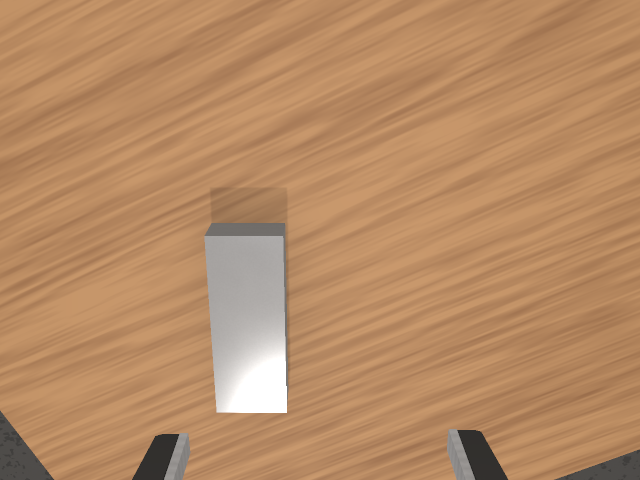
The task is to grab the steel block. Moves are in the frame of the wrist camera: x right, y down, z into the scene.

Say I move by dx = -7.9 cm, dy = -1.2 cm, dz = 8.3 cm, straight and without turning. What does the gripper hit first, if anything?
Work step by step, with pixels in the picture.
Path of the gripper's tip: (318, 440) to (114, 331)
Height above the table: 13.9 cm to 5.6 cm
Nothing is in the way.
Answer: Nothing

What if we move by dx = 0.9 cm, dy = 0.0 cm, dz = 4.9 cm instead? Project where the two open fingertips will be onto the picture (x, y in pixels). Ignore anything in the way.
(253, 387) and (441, 384)

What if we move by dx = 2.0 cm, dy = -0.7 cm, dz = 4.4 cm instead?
(285, 369) and (478, 366)

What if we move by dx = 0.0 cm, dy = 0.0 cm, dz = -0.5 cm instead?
(184, 450) and (452, 446)
